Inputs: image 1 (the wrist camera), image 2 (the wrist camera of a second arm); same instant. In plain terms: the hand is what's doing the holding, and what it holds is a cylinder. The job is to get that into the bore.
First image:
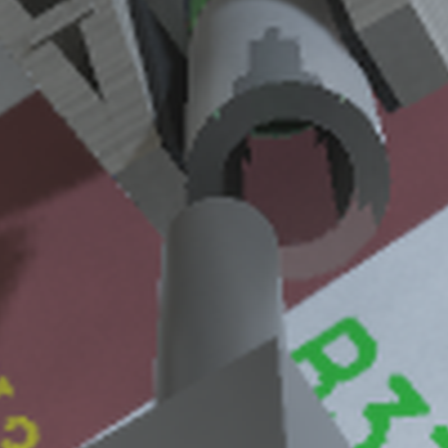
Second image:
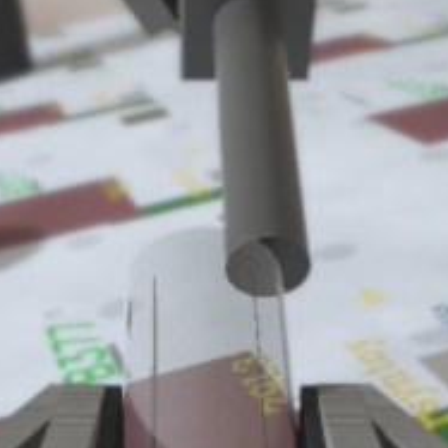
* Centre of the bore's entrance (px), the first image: (287, 183)
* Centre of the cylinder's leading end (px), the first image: (220, 253)
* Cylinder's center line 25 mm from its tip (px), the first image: (223, 442)
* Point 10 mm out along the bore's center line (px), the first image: (294, 244)
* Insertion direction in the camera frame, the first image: [-0.03, -0.51, 0.86]
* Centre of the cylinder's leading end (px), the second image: (268, 268)
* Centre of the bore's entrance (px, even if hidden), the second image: (204, 283)
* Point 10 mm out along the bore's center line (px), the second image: (201, 196)
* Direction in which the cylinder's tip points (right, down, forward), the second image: [0.03, 0.80, -0.61]
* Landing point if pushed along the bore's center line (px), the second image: (270, 290)
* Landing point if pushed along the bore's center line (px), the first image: (220, 239)
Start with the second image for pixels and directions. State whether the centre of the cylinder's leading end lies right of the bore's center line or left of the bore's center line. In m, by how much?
Right, 0.0052 m
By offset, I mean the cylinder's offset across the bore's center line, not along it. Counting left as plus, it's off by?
-5.2 mm
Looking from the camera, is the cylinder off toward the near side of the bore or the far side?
Far side
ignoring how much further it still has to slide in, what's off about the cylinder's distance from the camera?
it's too far
